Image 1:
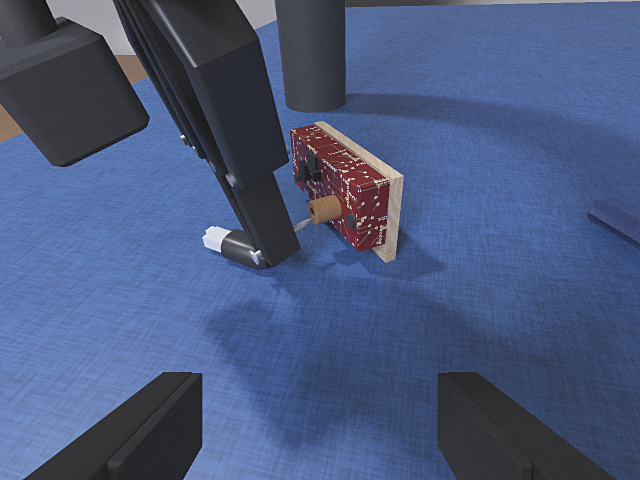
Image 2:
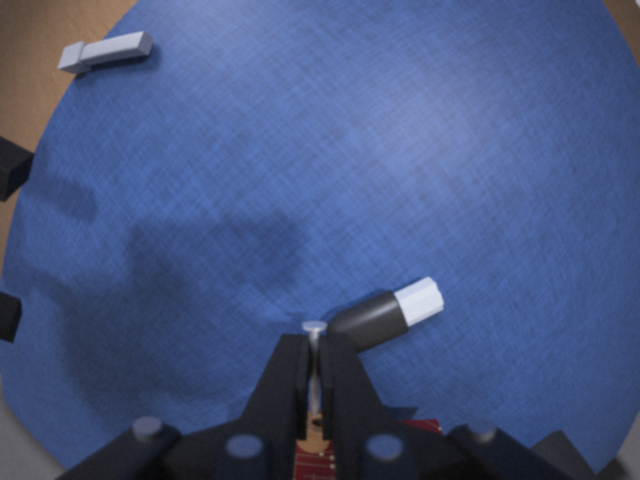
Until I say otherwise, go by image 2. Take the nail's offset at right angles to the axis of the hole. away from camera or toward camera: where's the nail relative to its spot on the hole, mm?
away from camera, 1.3 mm
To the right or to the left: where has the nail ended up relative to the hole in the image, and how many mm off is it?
To the left, 1.9 mm
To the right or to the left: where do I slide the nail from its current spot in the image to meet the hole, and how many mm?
To the right, 1.9 mm
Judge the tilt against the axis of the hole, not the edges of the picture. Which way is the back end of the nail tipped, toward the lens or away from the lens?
Away from the lens
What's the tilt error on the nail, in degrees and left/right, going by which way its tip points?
12° right
